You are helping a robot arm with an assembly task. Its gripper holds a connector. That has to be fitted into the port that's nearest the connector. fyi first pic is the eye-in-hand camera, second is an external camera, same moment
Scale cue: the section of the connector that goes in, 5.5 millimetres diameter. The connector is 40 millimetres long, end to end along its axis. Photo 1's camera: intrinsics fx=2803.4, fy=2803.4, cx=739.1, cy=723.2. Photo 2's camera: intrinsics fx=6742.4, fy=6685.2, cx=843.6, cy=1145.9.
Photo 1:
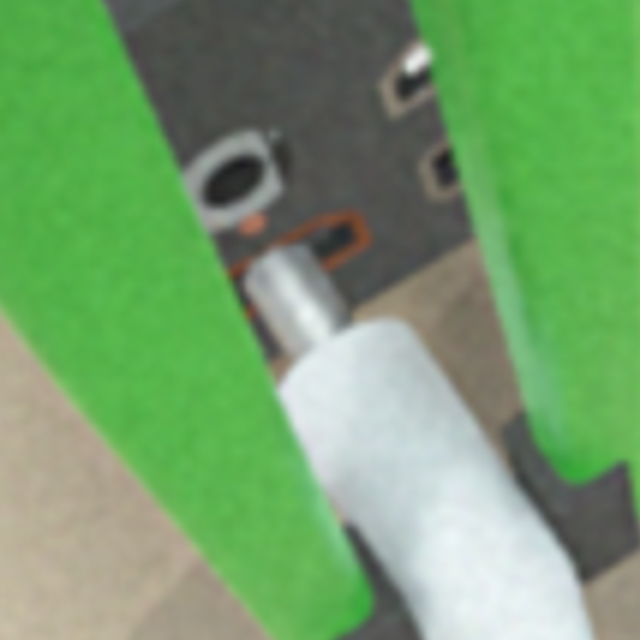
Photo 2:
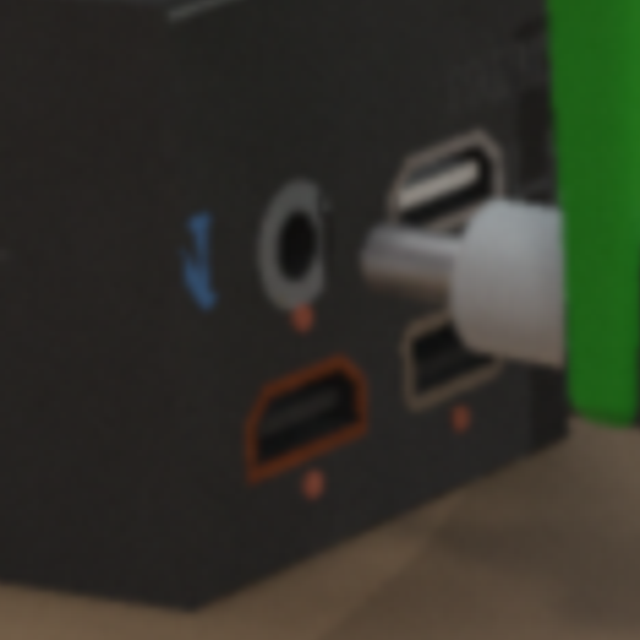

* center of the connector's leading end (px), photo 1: (272, 263)
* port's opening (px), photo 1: (233, 181)
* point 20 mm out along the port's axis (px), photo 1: (367, 372)
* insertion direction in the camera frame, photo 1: [-0.55, -0.76, 0.33]
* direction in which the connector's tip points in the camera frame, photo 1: [-0.54, -0.79, 0.30]
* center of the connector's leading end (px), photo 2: (374, 256)
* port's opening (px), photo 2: (296, 246)
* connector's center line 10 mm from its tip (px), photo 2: (482, 274)
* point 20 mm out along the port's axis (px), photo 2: (512, 271)
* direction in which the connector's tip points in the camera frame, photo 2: [-0.86, -0.20, 0.47]
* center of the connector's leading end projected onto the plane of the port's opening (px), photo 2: (287, 246)
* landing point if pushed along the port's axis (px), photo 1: (219, 187)

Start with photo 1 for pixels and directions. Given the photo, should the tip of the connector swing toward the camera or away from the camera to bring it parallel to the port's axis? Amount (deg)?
2 degrees away

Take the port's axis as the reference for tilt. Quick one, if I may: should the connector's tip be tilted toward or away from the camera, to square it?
Away
